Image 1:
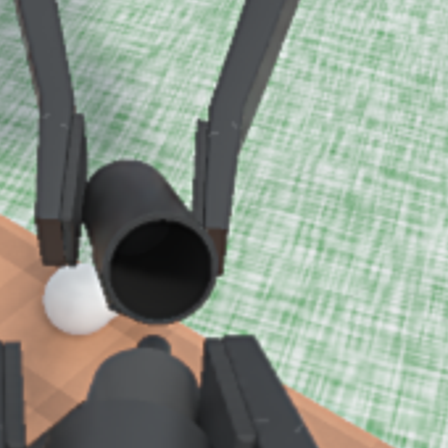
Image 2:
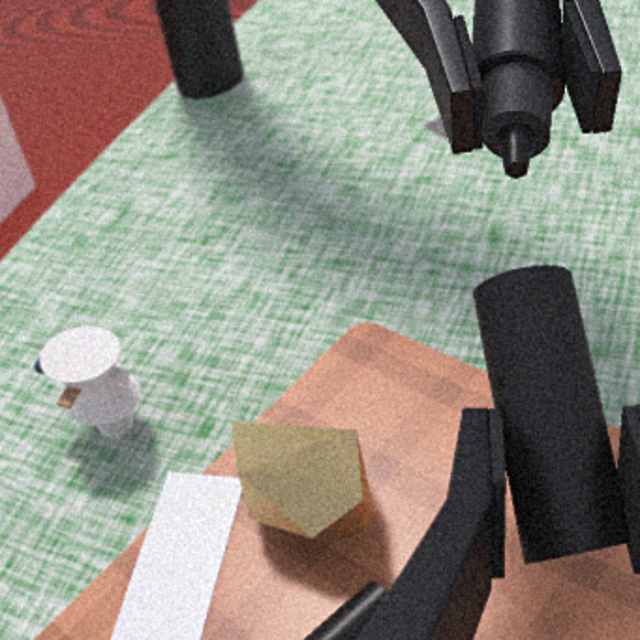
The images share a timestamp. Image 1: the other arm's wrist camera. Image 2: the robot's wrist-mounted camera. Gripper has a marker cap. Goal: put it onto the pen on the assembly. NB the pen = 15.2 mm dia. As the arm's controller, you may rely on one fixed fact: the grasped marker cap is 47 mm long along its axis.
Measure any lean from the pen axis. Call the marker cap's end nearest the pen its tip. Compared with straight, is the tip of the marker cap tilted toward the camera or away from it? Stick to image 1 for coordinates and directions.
The tip is tilted 19° toward the camera.

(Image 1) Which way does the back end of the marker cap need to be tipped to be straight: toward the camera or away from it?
The back end needs to be tipped toward the camera.

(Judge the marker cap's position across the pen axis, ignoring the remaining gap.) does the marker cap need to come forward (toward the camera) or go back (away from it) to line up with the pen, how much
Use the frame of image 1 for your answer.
forward, 3 mm

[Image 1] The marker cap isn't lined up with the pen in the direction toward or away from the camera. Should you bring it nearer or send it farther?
Nearer

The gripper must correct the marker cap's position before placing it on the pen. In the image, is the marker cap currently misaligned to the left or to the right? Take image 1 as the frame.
To the left

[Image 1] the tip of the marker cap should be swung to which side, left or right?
left
